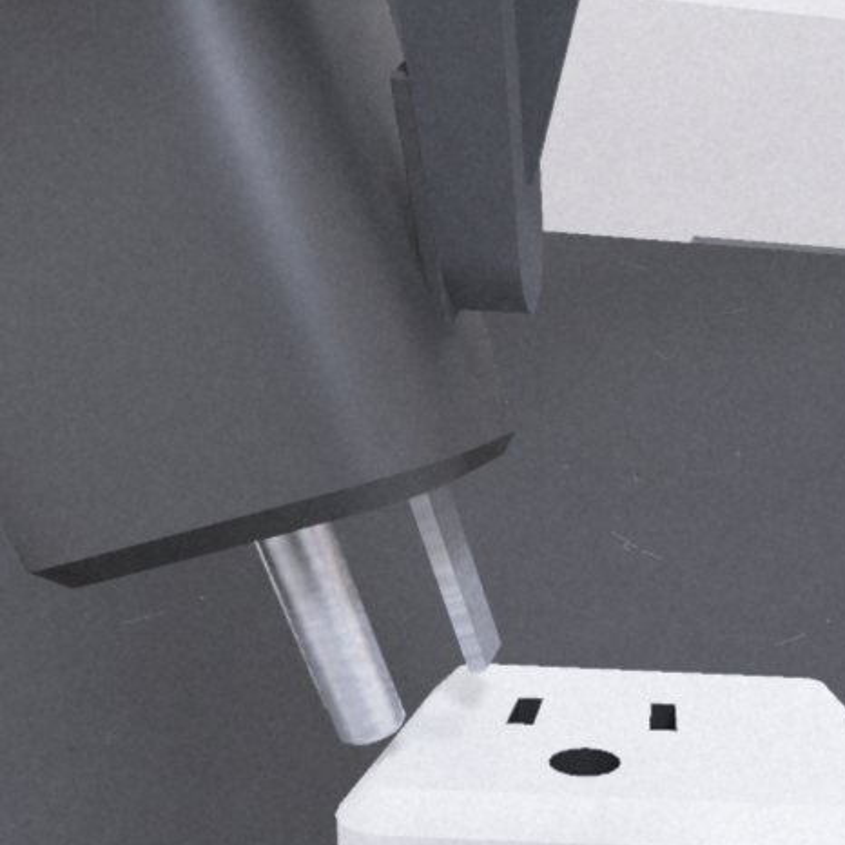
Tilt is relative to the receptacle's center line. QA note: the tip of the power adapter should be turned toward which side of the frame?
Left
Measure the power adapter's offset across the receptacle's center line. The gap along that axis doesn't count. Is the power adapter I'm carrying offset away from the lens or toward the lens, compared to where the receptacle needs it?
It's offset toward the lens.
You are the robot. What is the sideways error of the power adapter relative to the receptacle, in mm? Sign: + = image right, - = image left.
-15.6 mm
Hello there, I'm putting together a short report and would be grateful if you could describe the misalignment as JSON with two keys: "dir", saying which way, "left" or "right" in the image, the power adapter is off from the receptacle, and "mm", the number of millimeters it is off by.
{"dir": "left", "mm": 15.6}
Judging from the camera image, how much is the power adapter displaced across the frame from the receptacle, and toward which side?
15.6 mm toward the left
